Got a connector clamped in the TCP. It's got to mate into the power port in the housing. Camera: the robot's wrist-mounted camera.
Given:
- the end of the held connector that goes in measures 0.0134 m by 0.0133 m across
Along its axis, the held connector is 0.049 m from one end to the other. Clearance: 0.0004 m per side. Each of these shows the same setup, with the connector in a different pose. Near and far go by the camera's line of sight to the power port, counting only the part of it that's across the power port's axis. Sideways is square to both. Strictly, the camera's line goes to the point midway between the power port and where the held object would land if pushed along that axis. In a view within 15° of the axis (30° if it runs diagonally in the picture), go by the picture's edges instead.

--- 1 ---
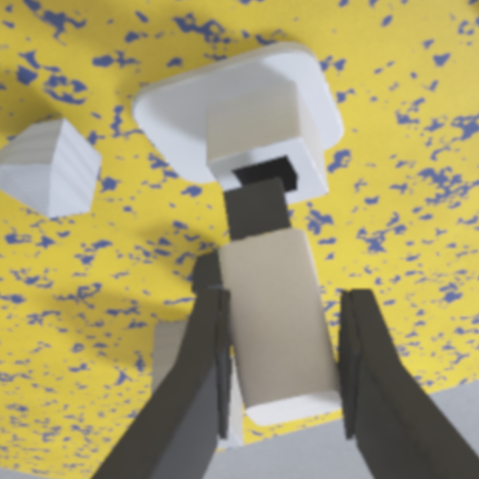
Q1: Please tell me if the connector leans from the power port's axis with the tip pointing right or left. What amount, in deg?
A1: 7° left

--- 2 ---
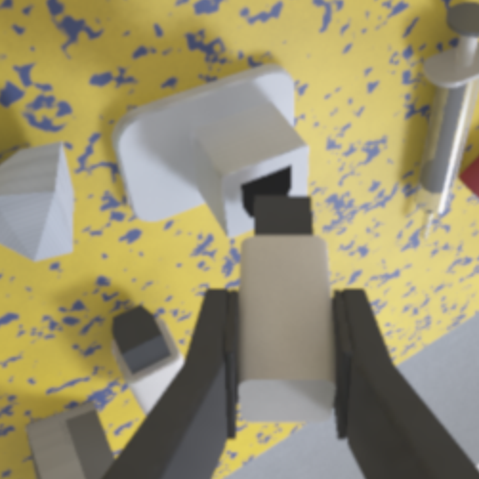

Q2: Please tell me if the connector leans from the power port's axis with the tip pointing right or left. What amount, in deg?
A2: 24° right

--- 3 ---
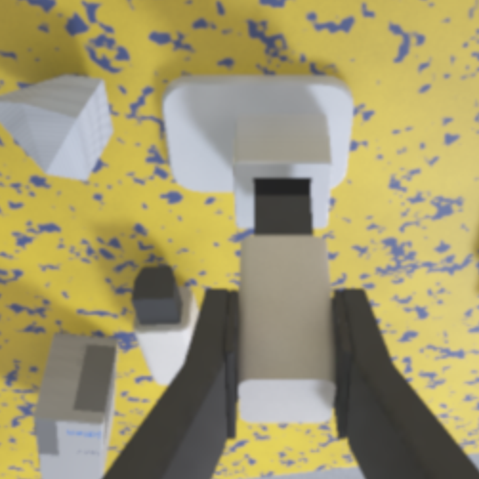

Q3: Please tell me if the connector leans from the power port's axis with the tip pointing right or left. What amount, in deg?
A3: 0°

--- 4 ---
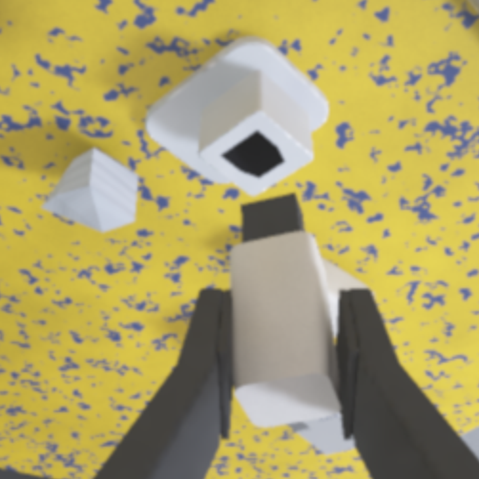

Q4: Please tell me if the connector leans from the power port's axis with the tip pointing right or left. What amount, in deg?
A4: 2° left

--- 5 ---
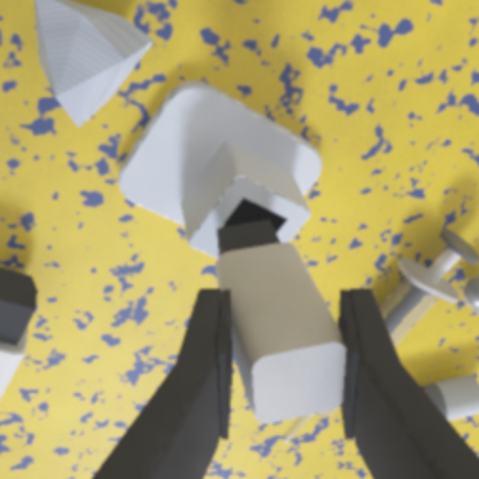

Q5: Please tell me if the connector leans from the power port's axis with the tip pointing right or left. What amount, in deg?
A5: 3° left

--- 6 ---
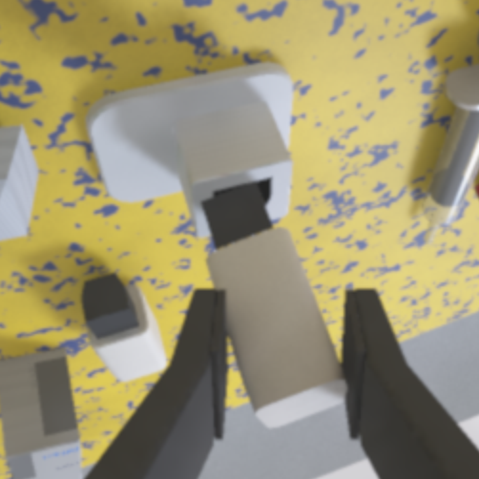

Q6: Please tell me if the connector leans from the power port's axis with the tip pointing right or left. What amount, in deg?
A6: 0°

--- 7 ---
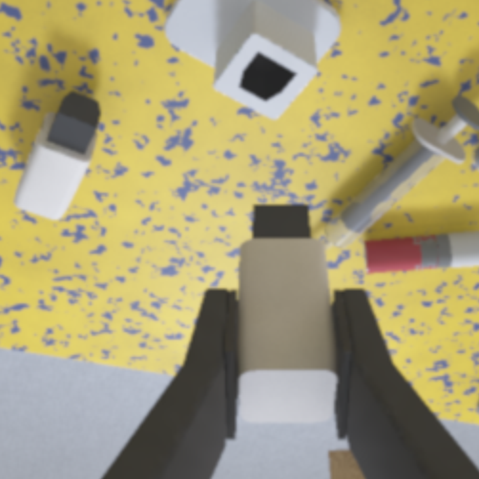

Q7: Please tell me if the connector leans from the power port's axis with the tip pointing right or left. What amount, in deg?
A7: 1° left

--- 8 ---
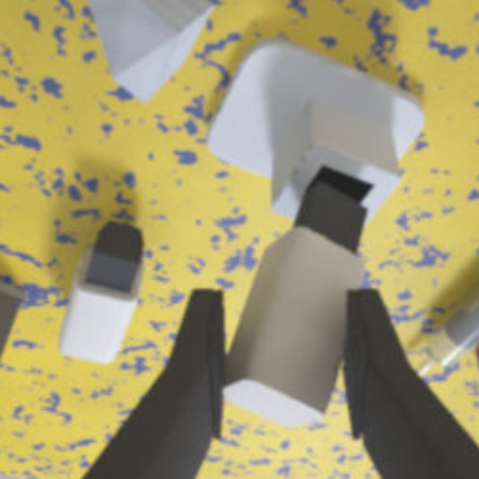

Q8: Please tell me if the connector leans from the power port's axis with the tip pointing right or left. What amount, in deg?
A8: 17° right
